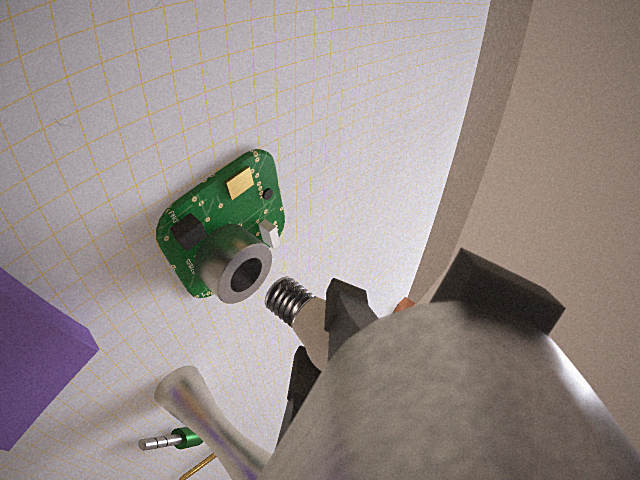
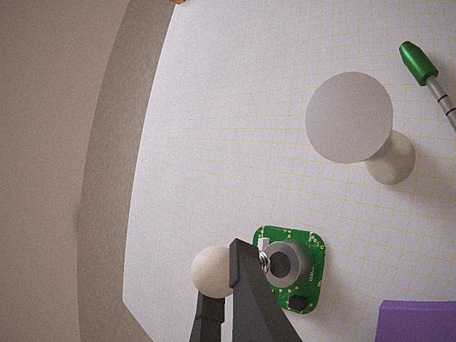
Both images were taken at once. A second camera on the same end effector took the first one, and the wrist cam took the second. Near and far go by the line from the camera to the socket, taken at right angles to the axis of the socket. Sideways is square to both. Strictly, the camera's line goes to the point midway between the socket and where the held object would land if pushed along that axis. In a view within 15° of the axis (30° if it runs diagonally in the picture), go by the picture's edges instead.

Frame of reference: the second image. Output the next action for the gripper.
Shift the held light bulb 3.6 mm down in the image and 2.2 mm closer to the camera. Then guide it straight in.
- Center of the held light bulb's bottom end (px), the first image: (278, 291)
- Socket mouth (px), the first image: (246, 275)
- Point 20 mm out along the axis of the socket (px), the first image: (285, 307)
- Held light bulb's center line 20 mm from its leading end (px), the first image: (320, 324)
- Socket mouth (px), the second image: (279, 264)
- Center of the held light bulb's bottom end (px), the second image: (260, 262)
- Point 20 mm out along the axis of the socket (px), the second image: (255, 271)
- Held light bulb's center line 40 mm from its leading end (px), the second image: (197, 275)
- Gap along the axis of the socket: 12.3 mm
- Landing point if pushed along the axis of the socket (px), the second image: (274, 259)
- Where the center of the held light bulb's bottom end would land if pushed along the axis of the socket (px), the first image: (255, 272)
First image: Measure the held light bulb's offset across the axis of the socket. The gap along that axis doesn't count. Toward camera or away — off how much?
3.3 mm away from the camera.
